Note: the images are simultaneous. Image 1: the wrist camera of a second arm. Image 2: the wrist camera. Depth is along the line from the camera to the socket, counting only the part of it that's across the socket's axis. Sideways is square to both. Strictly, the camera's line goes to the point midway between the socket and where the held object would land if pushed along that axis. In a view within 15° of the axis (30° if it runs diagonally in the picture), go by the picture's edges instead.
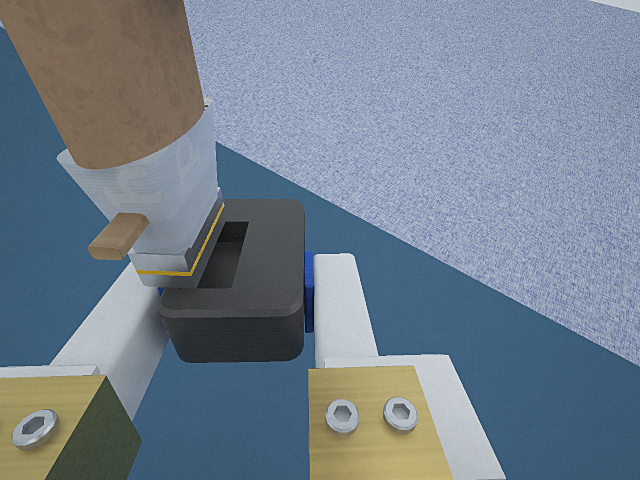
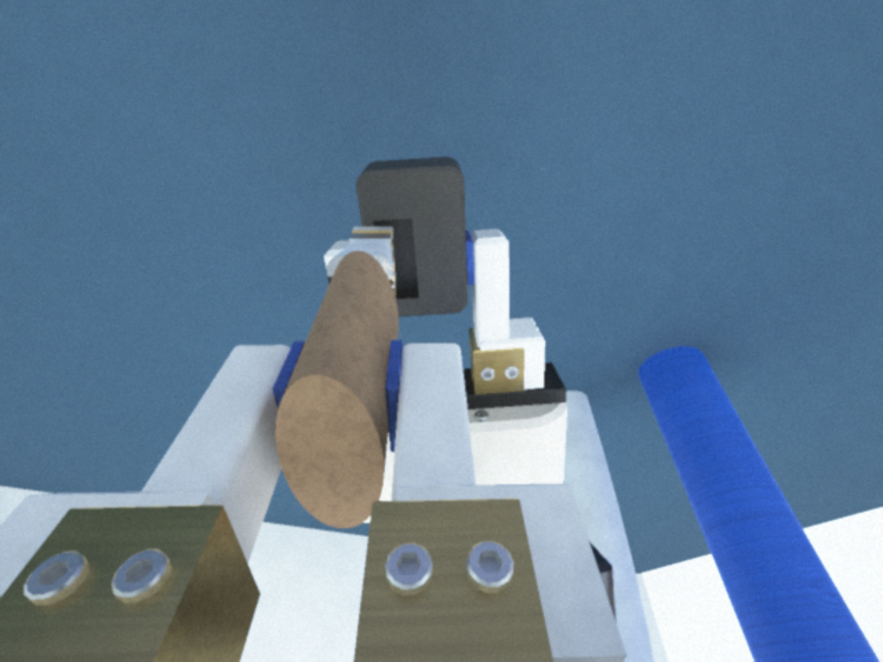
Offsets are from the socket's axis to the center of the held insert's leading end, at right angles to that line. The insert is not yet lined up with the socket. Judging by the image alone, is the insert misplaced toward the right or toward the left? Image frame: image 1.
Toward the left
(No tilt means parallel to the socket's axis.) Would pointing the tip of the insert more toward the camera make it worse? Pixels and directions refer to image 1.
No
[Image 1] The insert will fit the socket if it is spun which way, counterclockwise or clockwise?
counterclockwise
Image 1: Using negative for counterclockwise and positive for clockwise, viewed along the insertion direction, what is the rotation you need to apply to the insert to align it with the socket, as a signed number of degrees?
-4°
